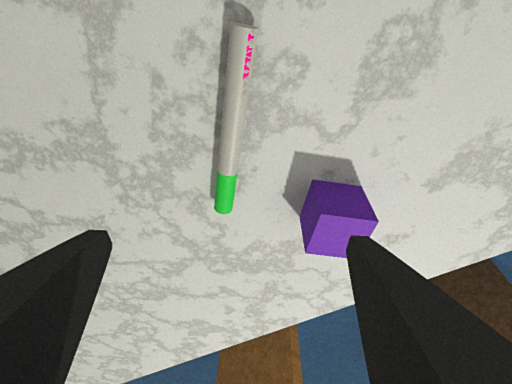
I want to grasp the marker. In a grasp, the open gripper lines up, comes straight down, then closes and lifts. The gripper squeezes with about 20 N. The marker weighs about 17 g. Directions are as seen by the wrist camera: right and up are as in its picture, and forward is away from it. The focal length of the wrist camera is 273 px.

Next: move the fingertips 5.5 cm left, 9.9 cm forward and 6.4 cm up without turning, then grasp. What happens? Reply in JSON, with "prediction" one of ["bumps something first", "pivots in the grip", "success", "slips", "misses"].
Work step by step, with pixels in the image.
Open fingertips: (107, 126) and (226, 128)
Their height above the table: 0.6 cm
Way in: a finger hits the marker at (231, 138).
Answer: {"prediction": "bumps something first"}

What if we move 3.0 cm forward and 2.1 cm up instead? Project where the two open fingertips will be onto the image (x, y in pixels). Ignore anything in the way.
(143, 182) and (326, 186)

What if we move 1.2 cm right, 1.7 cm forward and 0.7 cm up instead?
(158, 214) and (362, 218)

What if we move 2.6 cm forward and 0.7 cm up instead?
(140, 211) and (328, 215)
